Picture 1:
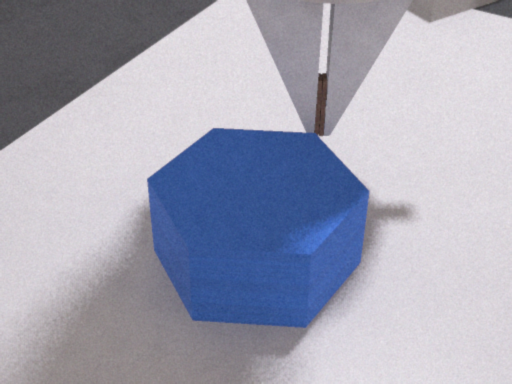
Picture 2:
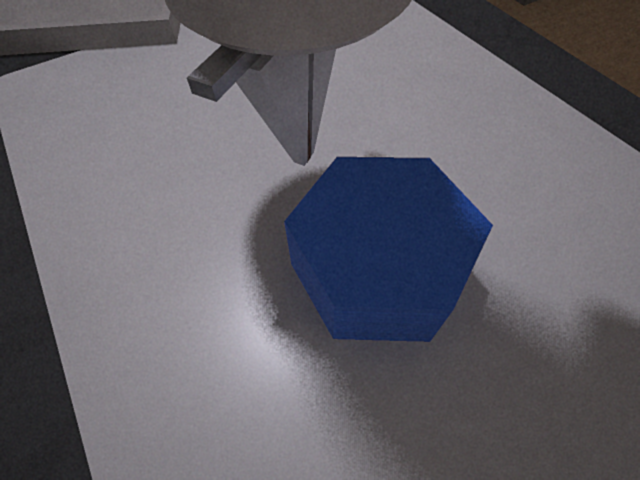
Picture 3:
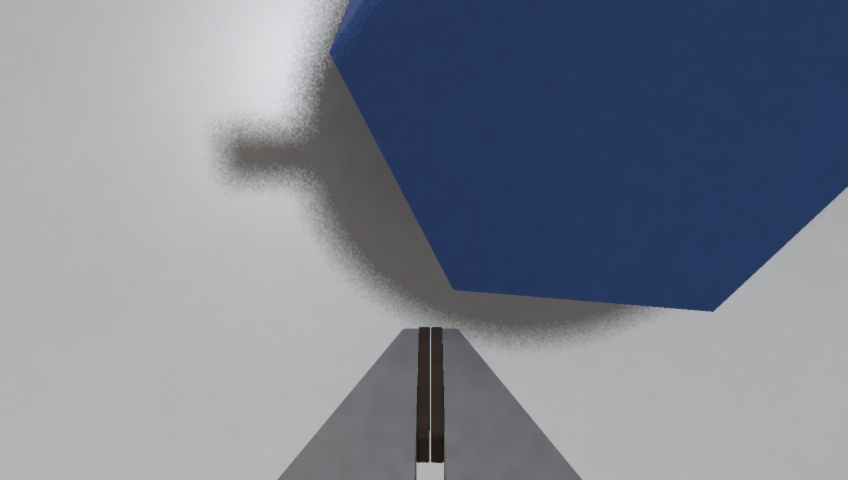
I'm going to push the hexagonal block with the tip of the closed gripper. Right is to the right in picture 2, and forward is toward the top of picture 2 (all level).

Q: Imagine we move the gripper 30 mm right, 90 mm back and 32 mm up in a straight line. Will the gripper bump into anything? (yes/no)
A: yes
